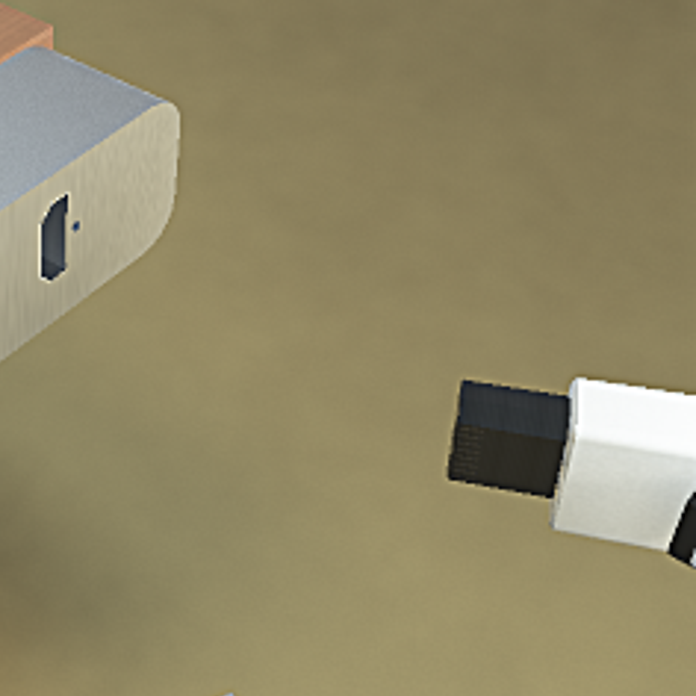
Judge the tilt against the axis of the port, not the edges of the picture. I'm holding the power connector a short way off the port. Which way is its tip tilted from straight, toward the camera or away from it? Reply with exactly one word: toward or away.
toward
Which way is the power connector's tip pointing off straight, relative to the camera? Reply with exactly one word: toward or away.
toward
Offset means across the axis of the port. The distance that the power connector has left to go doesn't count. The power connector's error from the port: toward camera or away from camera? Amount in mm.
Away from camera, 3.4 mm.
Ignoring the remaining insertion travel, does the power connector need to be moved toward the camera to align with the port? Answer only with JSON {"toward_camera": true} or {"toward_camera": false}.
{"toward_camera": true}
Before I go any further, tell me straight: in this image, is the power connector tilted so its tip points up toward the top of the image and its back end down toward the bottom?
No
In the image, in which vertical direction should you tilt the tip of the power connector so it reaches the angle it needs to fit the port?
Up
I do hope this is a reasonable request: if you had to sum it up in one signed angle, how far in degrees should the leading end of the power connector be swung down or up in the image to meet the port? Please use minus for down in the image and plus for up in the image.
+21°
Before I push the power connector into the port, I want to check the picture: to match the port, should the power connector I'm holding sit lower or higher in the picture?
lower
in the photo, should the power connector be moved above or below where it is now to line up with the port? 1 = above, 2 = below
2
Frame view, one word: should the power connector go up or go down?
down
